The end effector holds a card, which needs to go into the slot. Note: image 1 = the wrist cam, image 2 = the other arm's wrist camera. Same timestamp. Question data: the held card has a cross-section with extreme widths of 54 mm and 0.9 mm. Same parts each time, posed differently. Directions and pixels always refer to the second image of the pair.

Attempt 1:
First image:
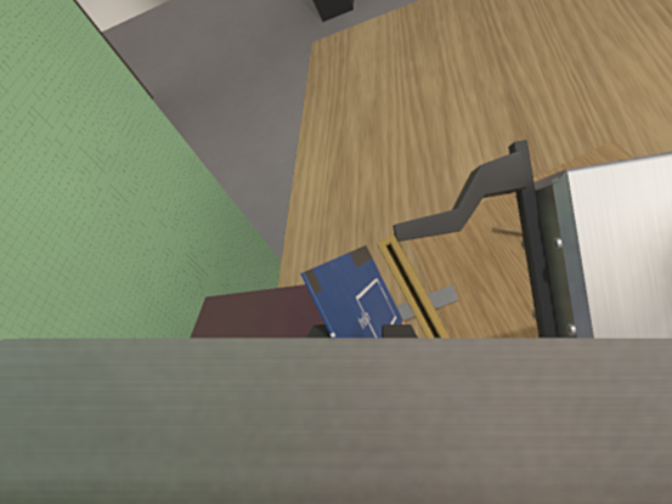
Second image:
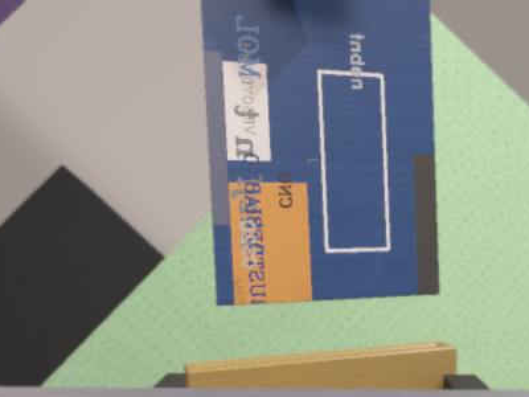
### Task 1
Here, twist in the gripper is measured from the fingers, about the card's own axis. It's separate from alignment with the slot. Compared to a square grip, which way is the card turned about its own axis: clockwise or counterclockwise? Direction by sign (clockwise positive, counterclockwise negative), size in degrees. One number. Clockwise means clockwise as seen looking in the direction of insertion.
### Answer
-27

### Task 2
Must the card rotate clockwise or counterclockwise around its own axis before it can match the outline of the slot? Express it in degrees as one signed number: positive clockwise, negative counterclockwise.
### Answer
-2

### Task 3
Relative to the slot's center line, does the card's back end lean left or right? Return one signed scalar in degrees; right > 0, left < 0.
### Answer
-2

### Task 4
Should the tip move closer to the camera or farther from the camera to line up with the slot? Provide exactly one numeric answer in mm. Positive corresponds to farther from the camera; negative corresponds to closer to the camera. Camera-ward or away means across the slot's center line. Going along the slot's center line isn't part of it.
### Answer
-9.1

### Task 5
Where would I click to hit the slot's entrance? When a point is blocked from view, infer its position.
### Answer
(327, 354)

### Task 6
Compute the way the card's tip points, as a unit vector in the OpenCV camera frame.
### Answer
[0.04, 1.00, 0.05]

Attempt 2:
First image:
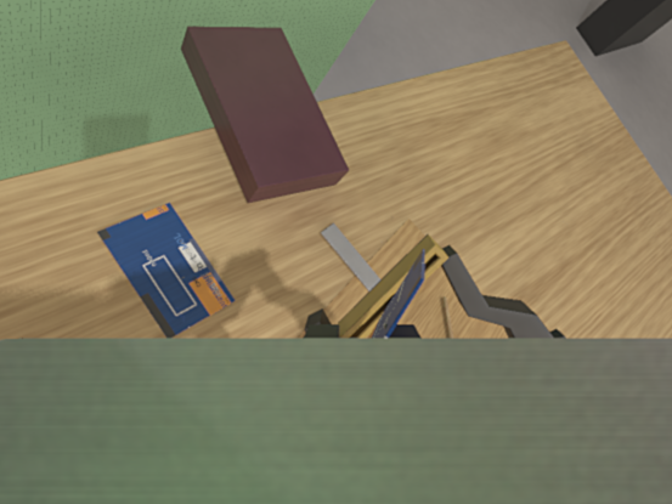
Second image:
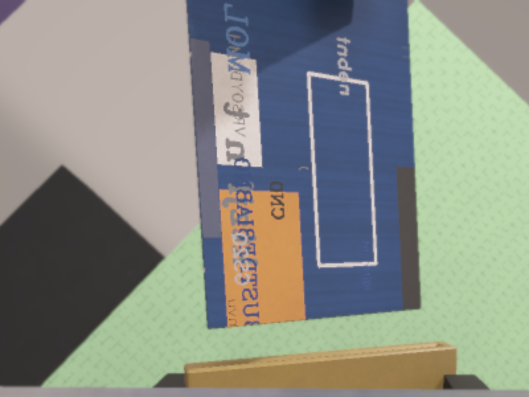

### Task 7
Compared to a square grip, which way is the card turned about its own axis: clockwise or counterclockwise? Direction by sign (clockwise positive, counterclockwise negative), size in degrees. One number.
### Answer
31

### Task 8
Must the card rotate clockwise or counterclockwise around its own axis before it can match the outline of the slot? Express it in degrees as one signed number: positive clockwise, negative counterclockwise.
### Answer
14

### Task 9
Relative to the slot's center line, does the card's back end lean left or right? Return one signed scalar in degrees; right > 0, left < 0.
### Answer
-2

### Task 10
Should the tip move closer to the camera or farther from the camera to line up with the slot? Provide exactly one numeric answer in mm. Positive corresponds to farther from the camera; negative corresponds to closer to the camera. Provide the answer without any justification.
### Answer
-0.2

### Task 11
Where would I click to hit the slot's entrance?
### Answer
(327, 354)

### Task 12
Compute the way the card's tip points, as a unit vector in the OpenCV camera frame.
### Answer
[0.05, 1.00, 0.05]
